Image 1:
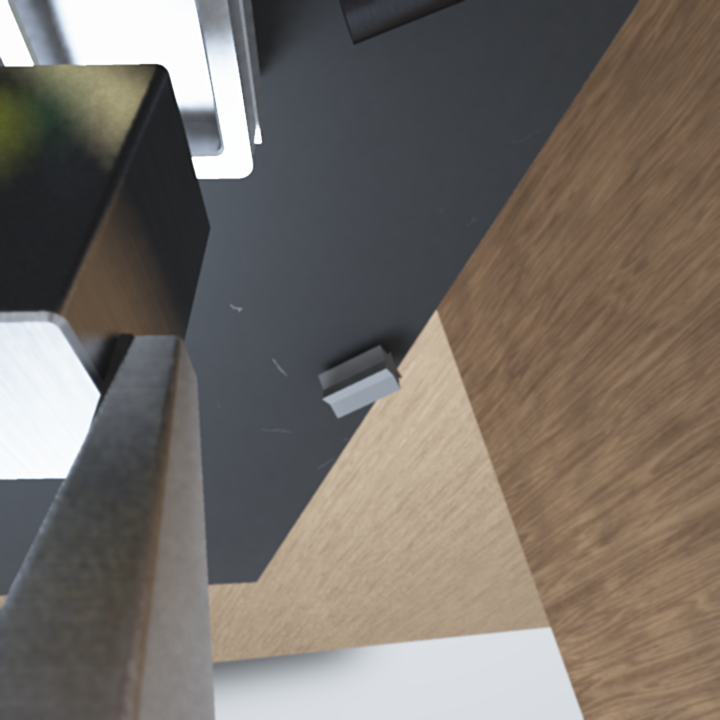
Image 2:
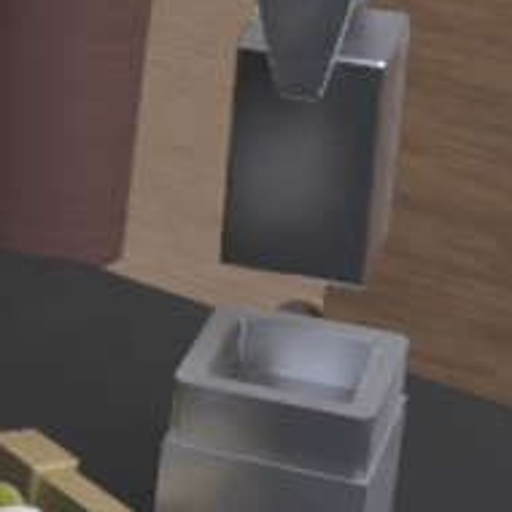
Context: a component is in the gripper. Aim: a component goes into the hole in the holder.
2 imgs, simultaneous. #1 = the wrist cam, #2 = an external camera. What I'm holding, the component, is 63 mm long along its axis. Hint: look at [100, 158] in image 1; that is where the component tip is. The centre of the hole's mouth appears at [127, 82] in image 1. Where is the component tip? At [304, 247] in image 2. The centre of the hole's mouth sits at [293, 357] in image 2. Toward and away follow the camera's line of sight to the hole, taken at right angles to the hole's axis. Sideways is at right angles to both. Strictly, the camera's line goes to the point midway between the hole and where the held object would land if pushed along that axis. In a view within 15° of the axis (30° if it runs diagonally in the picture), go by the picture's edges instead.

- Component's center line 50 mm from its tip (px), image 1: [11, 343]
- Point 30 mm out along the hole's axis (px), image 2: [304, 257]
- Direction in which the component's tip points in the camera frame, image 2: [0.00, 0.91, 0.41]
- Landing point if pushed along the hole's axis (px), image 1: [131, 81]
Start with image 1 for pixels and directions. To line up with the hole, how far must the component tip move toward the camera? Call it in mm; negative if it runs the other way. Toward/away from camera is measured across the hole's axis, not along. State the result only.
-0.8
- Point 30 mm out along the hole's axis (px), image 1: [98, 152]
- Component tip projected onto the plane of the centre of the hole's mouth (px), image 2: [293, 355]
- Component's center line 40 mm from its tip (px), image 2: [316, 109]
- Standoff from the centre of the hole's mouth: 32.6 mm
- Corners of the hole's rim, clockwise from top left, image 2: [241, 315], [378, 342], [349, 402], [206, 373]
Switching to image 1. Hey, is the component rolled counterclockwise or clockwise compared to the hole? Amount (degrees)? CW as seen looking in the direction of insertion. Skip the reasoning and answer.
Counterclockwise, 1°
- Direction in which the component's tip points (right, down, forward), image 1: [-0.01, -0.78, 0.63]
